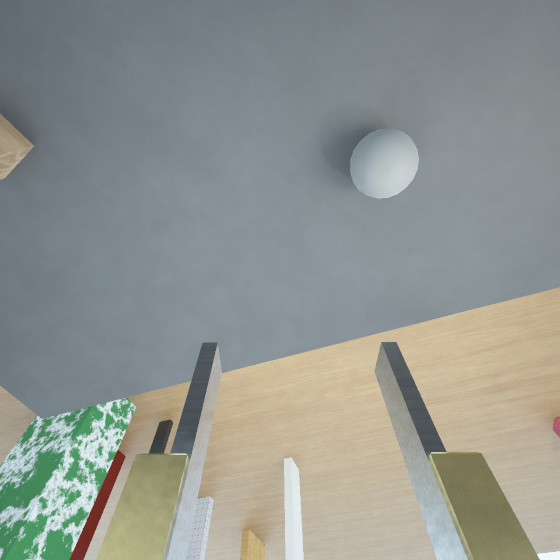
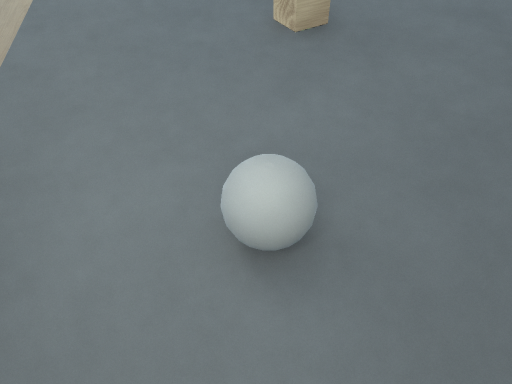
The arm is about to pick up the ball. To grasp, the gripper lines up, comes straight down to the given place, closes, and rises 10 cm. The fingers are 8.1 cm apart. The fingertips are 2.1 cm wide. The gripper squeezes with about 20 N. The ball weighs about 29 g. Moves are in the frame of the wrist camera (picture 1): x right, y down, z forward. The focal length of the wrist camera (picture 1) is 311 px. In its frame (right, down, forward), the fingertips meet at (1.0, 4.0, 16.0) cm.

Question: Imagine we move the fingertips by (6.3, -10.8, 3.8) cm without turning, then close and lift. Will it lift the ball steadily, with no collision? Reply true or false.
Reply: false

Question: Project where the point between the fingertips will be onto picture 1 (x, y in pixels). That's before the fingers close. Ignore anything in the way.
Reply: (393, 173)

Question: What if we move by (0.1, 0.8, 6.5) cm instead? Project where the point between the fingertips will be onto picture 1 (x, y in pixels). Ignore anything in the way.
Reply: (294, 345)

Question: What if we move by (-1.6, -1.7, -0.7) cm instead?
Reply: (268, 325)

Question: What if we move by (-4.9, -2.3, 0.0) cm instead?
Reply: (202, 312)

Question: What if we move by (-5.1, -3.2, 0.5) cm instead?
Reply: (201, 295)
